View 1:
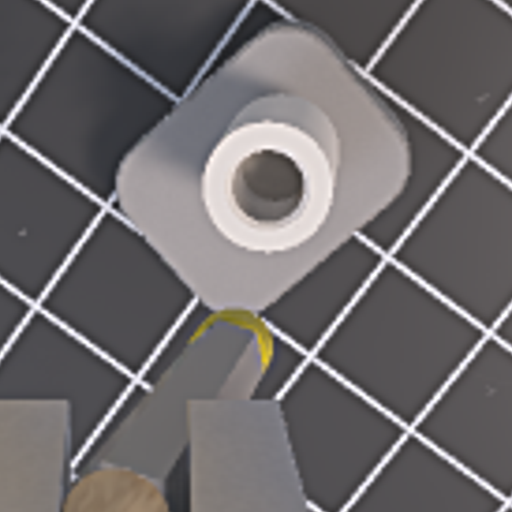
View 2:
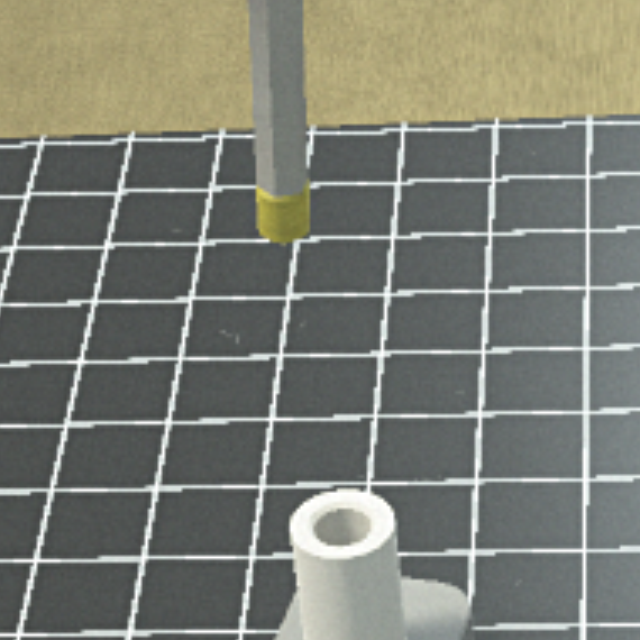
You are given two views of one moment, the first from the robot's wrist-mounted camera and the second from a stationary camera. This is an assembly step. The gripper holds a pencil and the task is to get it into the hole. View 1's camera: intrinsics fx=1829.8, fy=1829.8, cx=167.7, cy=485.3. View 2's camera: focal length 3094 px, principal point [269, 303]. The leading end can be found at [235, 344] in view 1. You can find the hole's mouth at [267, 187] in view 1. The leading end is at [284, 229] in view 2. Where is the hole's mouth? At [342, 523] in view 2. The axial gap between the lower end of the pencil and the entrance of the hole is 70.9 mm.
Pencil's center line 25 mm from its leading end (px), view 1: [216, 373]
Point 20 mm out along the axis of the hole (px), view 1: [259, 207]
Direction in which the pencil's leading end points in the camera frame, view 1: [0.13, -0.22, 0.97]
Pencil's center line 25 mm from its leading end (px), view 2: [280, 131]
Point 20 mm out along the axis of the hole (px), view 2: [333, 450]
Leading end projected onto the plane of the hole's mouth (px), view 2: [316, 499]
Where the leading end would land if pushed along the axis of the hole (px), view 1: [267, 245]
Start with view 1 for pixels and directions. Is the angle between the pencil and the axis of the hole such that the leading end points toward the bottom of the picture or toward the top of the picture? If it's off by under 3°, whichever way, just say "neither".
Down
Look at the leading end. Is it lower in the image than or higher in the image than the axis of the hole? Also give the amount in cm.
1.0 cm lower
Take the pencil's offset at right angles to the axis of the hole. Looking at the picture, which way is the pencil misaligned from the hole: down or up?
Down
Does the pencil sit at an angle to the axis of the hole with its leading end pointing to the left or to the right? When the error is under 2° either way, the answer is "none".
none
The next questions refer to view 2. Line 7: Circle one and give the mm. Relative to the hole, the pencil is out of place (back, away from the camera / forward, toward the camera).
Back, away from the camera, 9 mm
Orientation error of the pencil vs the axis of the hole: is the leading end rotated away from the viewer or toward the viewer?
Away
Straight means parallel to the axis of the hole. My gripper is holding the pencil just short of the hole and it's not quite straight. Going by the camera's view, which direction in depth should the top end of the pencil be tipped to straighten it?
Away from the camera
